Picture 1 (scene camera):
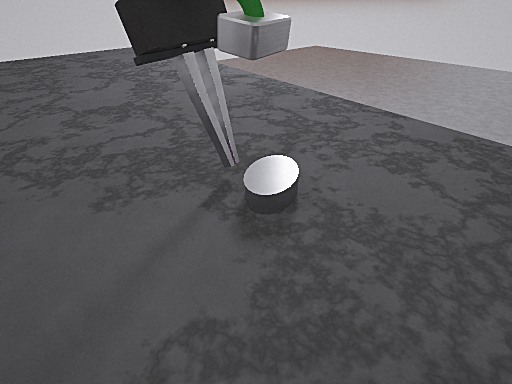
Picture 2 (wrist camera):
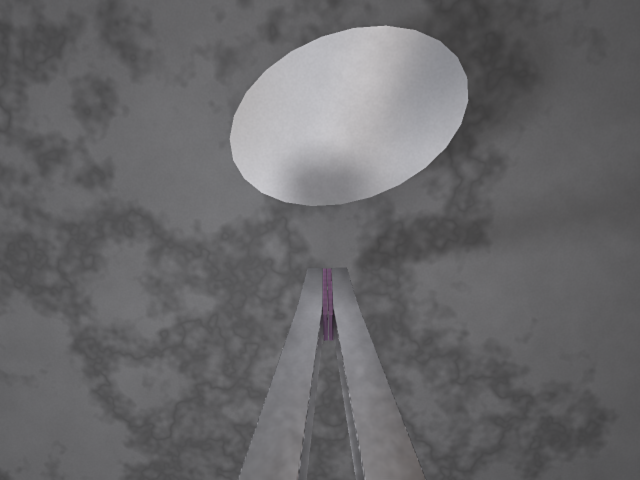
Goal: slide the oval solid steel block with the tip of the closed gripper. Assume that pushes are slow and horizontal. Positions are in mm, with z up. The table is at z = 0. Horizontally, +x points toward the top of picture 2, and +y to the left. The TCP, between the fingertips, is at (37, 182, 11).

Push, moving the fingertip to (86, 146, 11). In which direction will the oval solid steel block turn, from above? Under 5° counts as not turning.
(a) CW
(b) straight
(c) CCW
c

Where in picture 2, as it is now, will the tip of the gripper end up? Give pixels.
(438, 133)

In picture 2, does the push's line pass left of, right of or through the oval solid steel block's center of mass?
Right of it

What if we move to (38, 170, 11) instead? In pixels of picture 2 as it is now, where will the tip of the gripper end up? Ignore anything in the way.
(360, 278)
